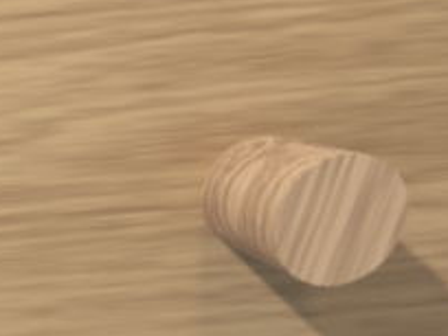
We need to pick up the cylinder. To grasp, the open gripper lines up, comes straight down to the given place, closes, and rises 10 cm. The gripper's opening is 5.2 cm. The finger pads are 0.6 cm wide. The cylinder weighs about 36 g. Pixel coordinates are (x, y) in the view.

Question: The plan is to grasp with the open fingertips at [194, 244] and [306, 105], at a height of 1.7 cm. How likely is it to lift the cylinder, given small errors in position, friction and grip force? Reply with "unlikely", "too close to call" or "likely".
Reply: too close to call
